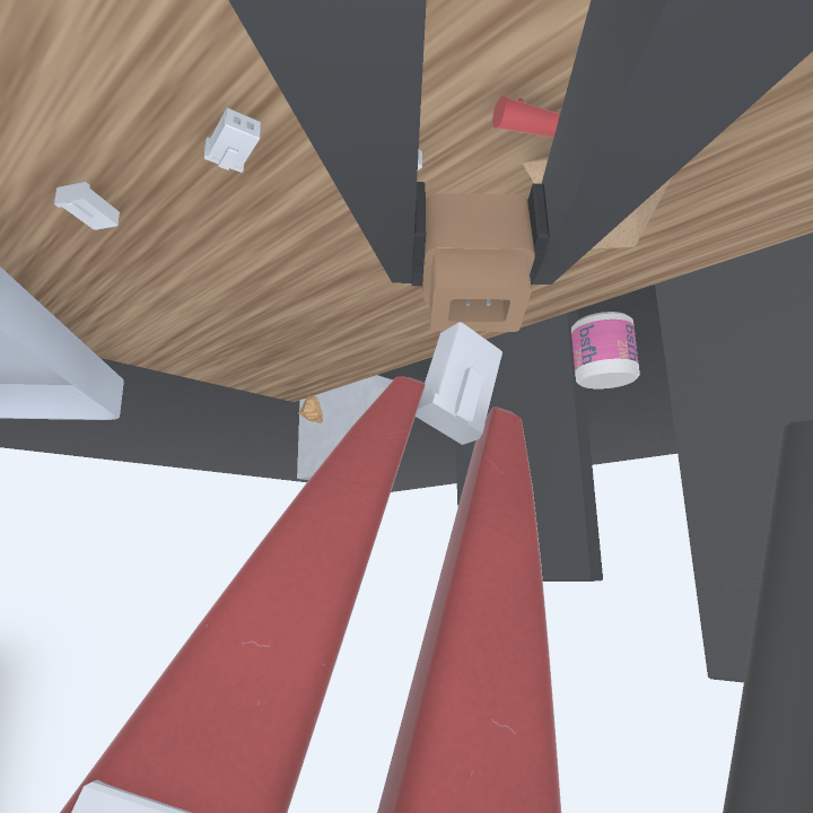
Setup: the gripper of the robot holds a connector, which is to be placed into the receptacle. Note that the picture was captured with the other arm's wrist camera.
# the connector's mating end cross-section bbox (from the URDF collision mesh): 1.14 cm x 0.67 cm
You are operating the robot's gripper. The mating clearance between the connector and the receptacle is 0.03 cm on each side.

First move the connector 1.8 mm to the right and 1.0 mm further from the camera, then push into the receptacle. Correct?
Not yet. Tilt the connector's rear end 15.9 degrees to the right and 3.0 degrees further from the camera, pivoting on its tip. Turn it 34.4 degrees anticlockwise, as seen from its rear end. Then make that move, and guide it straight in.
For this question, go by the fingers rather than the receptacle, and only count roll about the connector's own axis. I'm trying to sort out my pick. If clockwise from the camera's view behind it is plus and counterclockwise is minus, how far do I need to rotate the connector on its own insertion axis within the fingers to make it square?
-26.2°
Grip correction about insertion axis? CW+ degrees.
-26.2°
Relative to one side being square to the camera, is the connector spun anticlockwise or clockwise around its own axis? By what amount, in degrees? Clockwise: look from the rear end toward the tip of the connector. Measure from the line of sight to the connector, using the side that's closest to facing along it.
clockwise, 31.6 degrees
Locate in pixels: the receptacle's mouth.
(478, 310)
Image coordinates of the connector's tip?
(471, 342)
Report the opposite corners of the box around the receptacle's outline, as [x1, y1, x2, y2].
[447, 299, 511, 321]
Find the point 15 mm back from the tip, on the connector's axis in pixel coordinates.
(453, 406)
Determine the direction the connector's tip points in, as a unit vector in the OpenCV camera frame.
[0.27, -0.84, 0.46]
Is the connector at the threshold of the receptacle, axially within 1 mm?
no
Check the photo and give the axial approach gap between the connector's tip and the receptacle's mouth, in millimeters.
8.2 mm
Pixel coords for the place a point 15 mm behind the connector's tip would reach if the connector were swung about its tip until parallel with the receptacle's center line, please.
(476, 409)
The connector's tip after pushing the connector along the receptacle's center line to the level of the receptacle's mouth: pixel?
(469, 308)
